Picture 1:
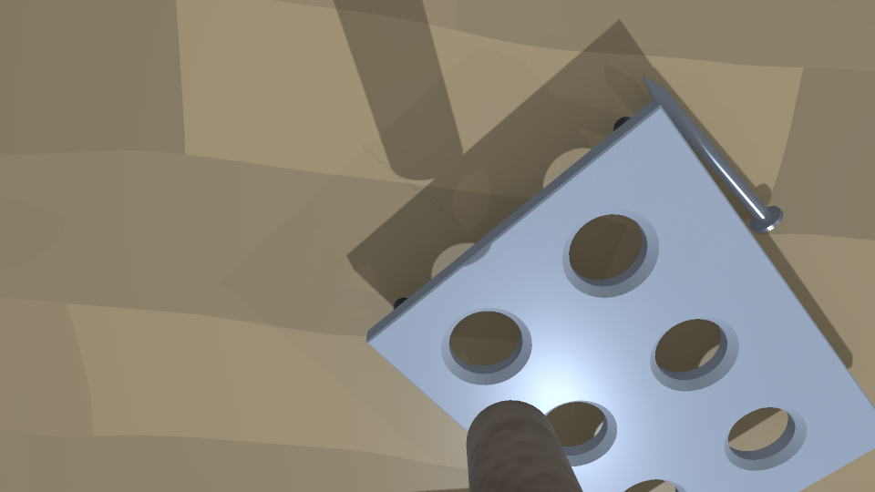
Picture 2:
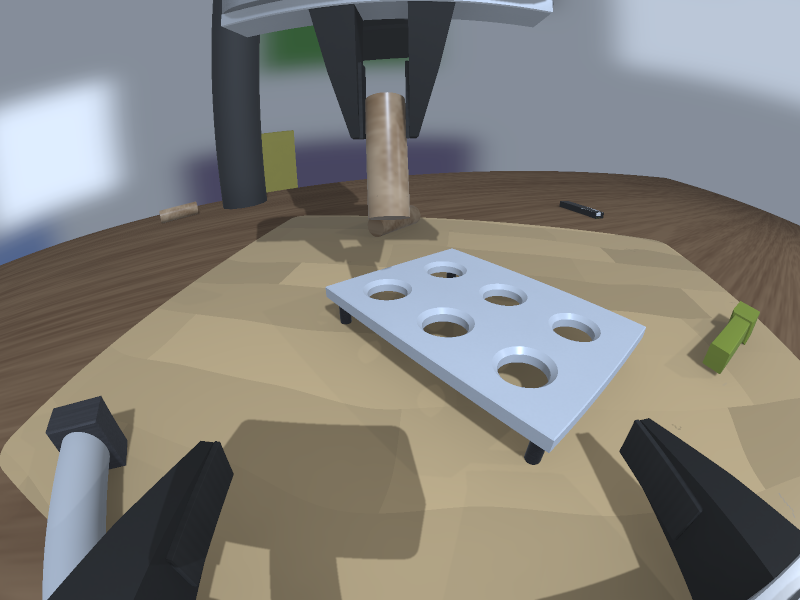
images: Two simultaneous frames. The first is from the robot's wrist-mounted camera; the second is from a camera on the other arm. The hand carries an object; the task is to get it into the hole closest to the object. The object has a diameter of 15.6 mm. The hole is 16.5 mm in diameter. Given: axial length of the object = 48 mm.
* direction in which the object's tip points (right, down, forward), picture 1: [0.01, -0.08, 1.00]
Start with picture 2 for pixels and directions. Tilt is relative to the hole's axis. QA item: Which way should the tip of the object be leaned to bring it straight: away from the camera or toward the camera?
The tip should be leaned 20° away from the camera.
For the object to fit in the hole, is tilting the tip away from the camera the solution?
Yes
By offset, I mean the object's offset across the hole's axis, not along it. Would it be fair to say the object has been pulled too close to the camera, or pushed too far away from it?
pulled
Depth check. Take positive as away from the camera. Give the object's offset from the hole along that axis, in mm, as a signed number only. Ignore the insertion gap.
-0.6
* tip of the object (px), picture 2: (389, 218)
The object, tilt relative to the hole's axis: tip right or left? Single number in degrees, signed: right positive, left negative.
1
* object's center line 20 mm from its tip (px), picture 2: (387, 166)
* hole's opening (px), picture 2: (387, 288)
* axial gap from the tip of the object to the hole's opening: 29.6 mm
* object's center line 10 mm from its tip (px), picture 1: (517, 469)
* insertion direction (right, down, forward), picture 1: [-0.04, -0.41, 0.91]
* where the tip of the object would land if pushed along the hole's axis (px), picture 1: (492, 349)
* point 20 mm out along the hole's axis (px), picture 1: (497, 406)
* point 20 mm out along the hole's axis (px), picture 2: (386, 241)
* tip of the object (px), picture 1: (511, 443)
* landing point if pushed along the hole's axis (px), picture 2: (390, 289)
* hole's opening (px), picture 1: (486, 347)
